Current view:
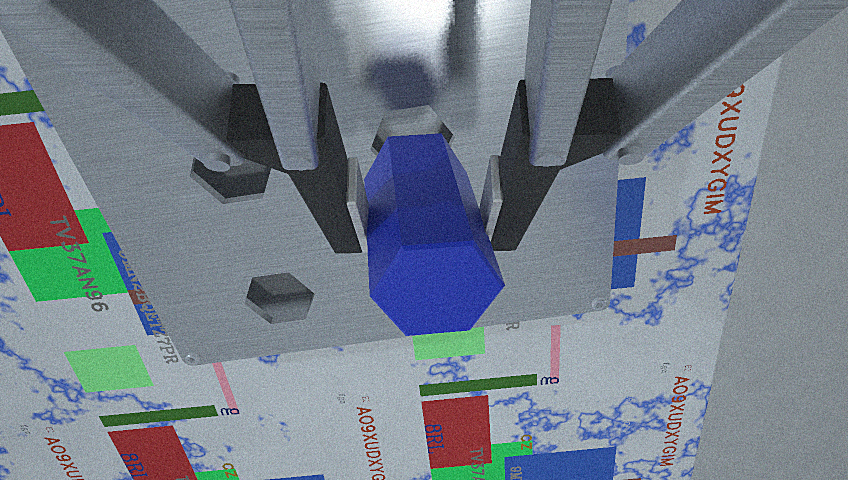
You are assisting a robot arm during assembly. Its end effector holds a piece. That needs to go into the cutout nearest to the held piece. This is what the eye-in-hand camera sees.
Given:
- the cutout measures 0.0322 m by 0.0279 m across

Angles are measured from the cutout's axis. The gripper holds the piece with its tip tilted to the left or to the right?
The tip is tilted to the left.
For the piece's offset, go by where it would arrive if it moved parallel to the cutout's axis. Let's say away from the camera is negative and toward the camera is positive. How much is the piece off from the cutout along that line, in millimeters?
+8.3 mm
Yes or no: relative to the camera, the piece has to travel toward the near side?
No
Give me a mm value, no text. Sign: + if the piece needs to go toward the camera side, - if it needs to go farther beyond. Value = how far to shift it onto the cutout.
-8.3
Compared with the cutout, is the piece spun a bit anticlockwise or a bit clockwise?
clockwise
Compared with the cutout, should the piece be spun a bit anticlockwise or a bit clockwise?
anticlockwise
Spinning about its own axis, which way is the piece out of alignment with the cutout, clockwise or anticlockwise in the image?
It's out clockwise.
